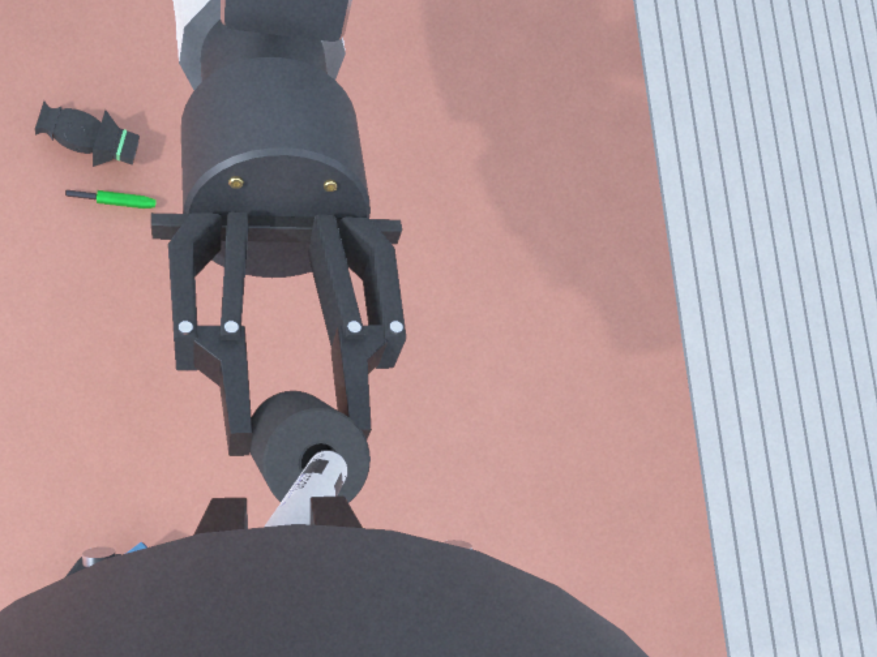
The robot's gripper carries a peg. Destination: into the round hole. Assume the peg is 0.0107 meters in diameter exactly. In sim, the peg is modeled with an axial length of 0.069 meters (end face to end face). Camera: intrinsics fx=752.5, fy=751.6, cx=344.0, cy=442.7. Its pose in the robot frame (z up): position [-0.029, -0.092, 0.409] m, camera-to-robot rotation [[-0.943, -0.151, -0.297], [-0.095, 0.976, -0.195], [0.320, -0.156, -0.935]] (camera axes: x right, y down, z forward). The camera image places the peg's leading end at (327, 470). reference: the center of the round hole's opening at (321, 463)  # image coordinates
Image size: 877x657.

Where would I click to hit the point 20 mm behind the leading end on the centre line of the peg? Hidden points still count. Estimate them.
(315, 491)
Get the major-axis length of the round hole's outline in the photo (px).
39 px
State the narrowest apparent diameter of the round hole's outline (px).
37 px
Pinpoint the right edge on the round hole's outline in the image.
(340, 462)
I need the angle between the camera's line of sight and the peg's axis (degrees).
18 degrees
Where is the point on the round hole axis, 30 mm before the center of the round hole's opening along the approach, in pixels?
(343, 486)
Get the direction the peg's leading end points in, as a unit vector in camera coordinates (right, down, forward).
[0.13, -0.23, 0.97]
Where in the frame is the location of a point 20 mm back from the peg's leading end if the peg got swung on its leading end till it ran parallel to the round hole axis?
(344, 487)
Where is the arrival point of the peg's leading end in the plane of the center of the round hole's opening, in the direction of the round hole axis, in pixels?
(315, 457)
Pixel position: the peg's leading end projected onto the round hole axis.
(333, 475)
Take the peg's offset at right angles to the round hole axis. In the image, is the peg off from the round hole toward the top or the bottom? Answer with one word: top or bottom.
top
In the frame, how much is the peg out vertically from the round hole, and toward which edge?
2 mm, toward the top edge
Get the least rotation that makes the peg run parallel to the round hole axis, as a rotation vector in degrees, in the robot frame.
[7, -18, 6]
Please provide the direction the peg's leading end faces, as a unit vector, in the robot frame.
[-0.38, -0.42, -0.83]
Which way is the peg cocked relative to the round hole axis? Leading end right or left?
Right
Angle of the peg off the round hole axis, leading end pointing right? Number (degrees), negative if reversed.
20
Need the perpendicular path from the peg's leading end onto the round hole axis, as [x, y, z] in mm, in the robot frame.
[-1.8, 1.3, -0.4]
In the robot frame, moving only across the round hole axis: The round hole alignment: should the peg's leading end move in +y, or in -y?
+y
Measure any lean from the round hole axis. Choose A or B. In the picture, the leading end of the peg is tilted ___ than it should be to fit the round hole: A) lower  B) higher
B
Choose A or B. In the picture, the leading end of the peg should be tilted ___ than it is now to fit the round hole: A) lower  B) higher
A
